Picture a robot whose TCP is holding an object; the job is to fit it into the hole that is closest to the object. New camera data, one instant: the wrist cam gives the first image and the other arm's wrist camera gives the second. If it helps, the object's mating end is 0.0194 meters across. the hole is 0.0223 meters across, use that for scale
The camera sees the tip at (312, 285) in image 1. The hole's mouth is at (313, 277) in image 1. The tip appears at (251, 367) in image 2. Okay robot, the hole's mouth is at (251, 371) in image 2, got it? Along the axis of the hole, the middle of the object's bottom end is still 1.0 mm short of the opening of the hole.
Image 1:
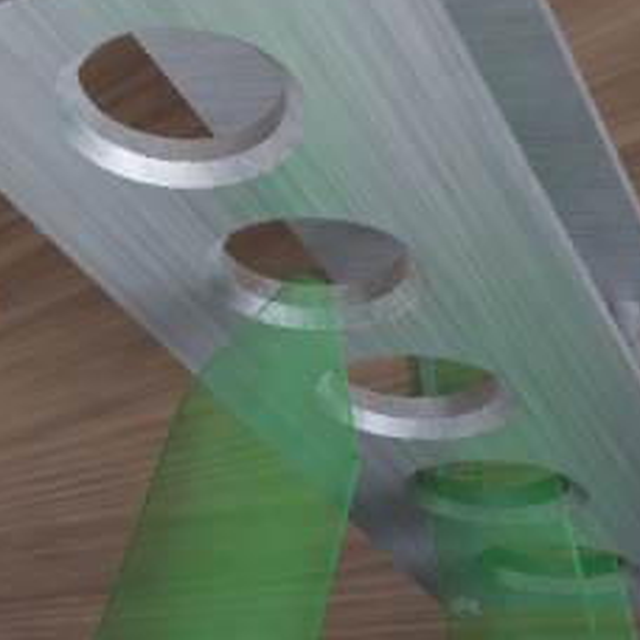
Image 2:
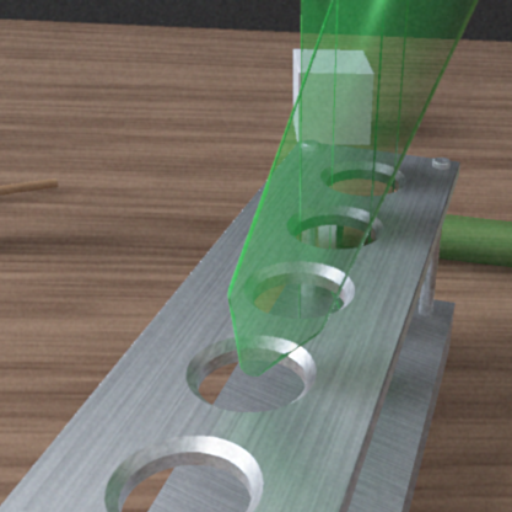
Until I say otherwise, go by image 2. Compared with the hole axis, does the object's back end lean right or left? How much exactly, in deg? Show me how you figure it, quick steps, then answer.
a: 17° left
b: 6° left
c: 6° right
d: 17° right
Tip at (251, 367)
50 mm back along its center line: (336, 163)
If it were straight, that would be at (244, 128)
The difference has a component of 89.4 px right
At about 6.0 px/mm, that's 89.4 / 6.0 = 14.9 mm
Its back end leans asin(14.9 / 50) = 17° that way, so its tip points left
So: d

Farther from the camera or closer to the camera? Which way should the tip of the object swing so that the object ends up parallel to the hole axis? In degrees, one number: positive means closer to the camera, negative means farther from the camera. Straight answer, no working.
+10
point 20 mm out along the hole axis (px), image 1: (326, 449)
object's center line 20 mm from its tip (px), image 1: (262, 448)
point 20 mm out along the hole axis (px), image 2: (249, 286)
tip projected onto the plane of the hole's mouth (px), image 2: (252, 371)
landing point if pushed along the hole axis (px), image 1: (312, 277)
